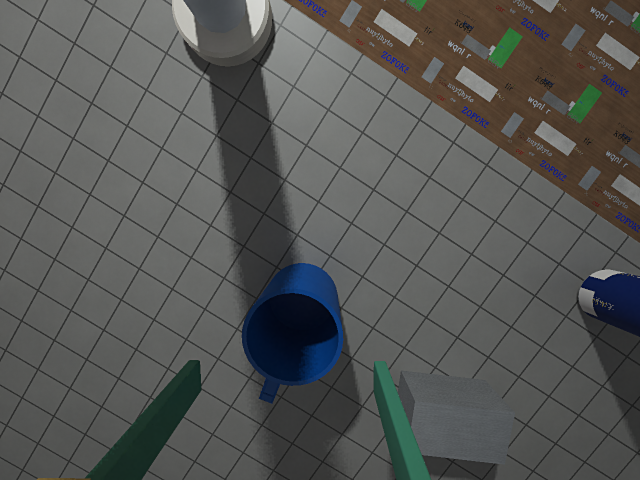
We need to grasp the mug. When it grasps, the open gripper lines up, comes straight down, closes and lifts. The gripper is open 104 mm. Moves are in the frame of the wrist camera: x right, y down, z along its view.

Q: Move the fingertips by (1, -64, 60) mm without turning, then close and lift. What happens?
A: The fingers miss it, and close on air.
